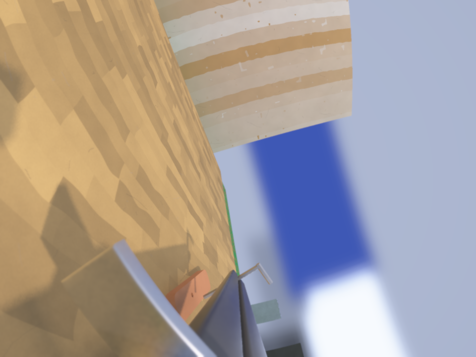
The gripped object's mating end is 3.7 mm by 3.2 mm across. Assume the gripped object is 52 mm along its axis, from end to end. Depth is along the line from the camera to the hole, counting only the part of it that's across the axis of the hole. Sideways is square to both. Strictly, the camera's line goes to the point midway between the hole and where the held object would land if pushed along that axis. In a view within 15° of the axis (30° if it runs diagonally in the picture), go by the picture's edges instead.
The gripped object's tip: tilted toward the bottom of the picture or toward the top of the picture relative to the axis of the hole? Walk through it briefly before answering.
Tip at [204, 297]
50 mm back along its center line: [258, 265]
If it were straight, that would be at [267, 283]
The difference has a component of 19.1 px toward the top of the picture
At about 1.3 px/mm, that's 19.1 / 1.3 = 14.7 mm
Its tail end leans asin(14.7 / 50) = 17° that way, so its tip points toward the bottom of the picture
=> Down
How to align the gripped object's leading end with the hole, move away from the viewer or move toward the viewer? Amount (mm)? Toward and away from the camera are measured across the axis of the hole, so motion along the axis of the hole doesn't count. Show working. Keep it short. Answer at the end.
Tip at [204, 297], hole at [192, 294]
Gap along the axis ≈ 7.7 mm
Pushed straight in, it lands at [195, 298]
Its miss has a component of 2.0 px away from the viewer
Scale that way ≈ 0.44 px/mm
Offset = 2.0 / 0.44 = 4.5 mm
=> Toward, 4.5 mm
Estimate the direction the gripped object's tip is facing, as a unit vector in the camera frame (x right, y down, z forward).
[-0.84, 0.55, 0.00]
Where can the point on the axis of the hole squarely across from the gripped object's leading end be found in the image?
[201, 293]
